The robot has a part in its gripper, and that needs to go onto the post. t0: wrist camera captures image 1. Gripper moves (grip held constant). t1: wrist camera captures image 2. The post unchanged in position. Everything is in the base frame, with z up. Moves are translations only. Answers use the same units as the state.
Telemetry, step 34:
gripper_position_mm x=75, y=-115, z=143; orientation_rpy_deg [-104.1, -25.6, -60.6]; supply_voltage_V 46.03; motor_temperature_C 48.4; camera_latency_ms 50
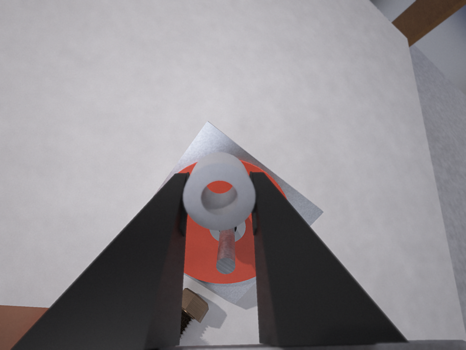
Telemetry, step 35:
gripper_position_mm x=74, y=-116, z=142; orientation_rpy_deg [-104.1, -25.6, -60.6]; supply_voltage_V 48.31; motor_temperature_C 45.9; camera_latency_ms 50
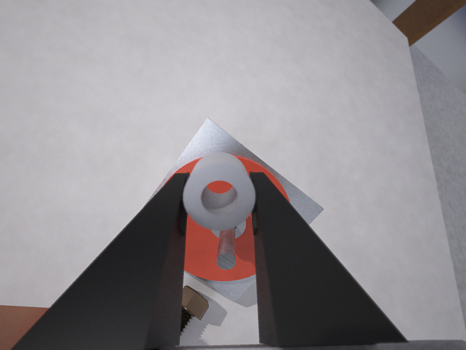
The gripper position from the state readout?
x=74, y=-116, z=142
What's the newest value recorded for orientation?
[-104.1, -25.6, -60.6]
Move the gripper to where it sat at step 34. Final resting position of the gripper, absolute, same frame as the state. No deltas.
x=75, y=-115, z=143
